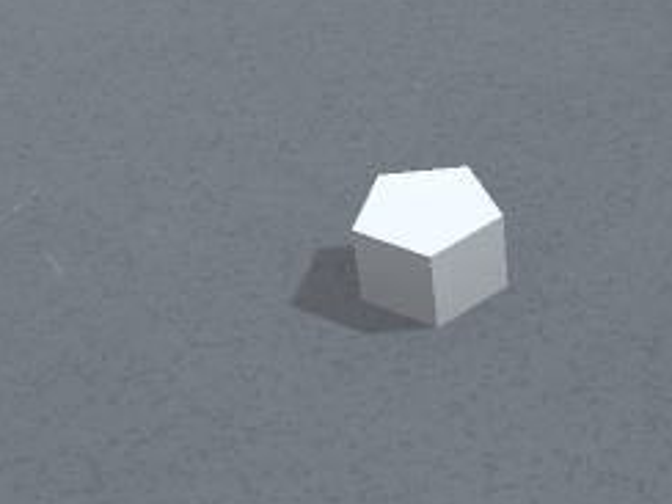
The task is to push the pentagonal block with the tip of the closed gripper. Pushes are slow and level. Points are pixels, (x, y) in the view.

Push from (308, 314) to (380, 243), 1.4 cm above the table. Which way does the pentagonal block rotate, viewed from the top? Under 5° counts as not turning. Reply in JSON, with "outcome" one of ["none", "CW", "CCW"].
{"outcome": "CW"}
